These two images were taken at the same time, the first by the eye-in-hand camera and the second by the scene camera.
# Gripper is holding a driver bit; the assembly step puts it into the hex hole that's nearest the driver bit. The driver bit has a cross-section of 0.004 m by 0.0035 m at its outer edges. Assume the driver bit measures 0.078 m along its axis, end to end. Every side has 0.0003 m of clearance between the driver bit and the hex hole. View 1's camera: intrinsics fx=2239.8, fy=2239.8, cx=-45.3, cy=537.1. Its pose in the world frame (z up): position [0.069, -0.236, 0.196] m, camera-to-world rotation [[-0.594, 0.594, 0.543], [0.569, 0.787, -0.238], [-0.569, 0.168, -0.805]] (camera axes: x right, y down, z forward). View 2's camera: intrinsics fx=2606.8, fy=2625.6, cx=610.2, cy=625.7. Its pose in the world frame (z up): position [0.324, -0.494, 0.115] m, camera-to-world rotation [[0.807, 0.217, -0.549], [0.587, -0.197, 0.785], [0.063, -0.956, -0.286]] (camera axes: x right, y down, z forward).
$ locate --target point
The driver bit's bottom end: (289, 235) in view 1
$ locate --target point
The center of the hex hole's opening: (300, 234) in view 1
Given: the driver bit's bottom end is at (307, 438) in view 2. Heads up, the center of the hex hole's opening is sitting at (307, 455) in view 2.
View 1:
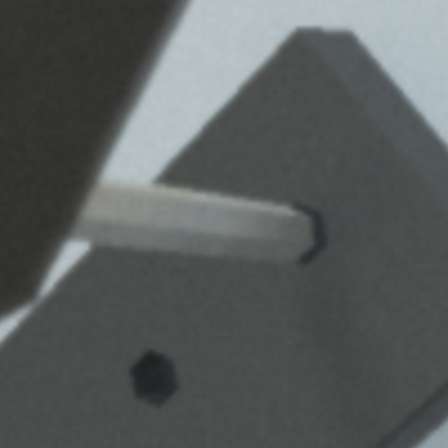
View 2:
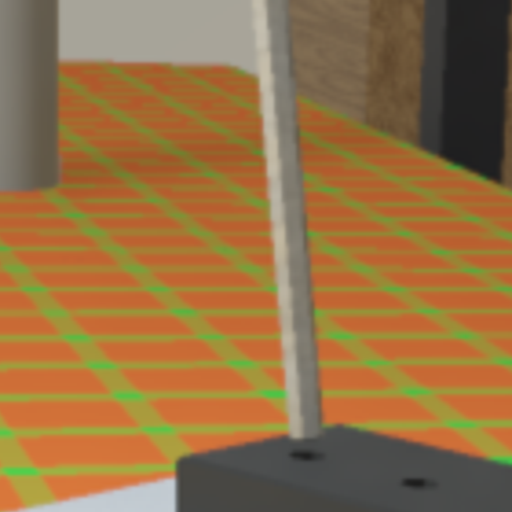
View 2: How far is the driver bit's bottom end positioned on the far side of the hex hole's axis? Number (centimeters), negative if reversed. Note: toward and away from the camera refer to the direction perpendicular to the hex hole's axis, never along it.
0.01
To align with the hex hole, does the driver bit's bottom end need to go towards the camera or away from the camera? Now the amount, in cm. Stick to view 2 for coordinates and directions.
0.01 cm towards
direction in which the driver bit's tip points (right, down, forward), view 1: [0.45, -0.08, 0.89]
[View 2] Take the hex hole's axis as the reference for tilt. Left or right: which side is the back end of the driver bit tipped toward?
Left
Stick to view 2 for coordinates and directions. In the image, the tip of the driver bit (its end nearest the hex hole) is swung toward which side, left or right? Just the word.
right
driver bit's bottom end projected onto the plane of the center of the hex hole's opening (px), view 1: (301, 233)
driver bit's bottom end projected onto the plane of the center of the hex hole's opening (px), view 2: (307, 455)
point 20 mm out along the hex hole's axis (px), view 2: (313, 279)
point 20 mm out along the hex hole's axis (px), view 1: (165, 252)
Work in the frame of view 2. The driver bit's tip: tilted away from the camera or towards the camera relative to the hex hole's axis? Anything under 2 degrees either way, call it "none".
towards
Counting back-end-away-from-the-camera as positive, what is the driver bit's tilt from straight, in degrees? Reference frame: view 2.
7 degrees
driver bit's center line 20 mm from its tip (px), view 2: (292, 259)
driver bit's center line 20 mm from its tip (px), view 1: (190, 221)
